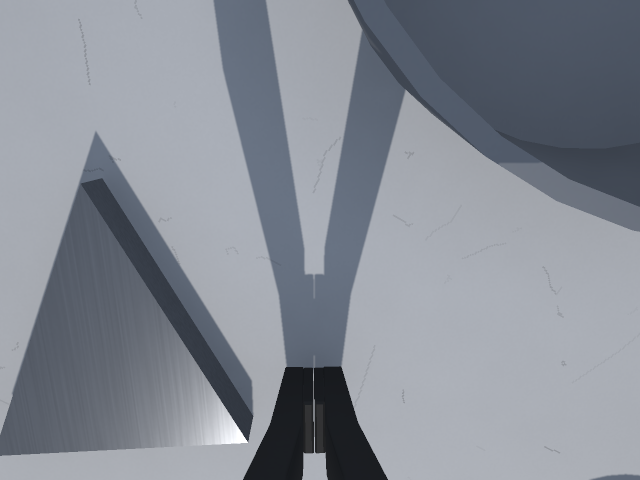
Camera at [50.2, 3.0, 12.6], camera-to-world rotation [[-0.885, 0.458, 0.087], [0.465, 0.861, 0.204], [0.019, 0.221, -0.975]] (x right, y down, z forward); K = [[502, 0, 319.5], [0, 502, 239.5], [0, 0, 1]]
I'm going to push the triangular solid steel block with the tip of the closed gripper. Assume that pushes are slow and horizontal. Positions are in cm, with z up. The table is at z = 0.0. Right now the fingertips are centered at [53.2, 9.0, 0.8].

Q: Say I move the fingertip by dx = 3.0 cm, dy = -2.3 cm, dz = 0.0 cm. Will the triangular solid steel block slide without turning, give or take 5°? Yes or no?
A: No
